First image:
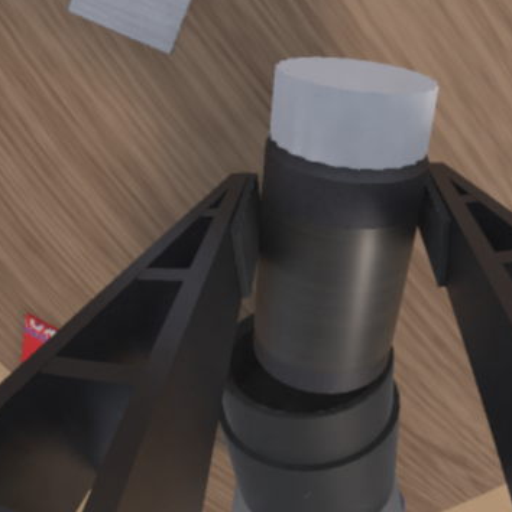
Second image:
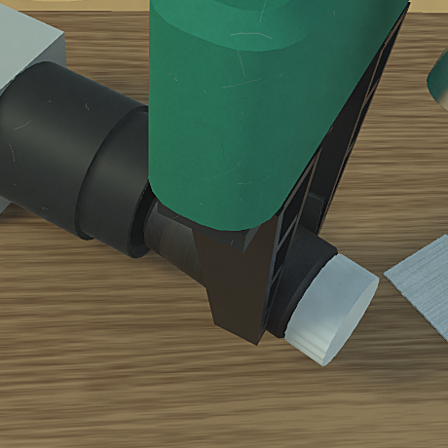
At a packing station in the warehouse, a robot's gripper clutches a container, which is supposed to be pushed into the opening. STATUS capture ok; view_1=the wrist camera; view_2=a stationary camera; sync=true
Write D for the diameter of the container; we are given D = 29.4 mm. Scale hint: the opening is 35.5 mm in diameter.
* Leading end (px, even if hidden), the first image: (320, 351)
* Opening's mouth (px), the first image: (303, 351)
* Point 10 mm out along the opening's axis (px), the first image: (300, 319)
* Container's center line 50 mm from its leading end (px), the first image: (348, 140)
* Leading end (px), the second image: (171, 202)
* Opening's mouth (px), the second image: (165, 197)
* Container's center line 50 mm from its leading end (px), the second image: (313, 296)
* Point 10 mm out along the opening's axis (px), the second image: (194, 211)
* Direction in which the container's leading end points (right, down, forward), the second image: [-0.79, -0.49, 0.38]
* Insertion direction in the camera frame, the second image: [-0.87, -0.40, 0.29]
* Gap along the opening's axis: 4.5 mm
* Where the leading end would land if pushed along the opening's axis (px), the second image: (158, 196)
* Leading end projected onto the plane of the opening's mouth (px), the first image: (321, 365)

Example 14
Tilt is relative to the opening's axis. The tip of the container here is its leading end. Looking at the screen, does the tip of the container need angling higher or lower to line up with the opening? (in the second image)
Lower

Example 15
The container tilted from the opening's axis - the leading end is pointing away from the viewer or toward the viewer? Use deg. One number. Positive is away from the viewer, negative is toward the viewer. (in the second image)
+5

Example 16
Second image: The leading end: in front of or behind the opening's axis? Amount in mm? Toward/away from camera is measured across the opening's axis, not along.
In front, 6.5 mm

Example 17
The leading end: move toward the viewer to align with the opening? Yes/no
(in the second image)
No
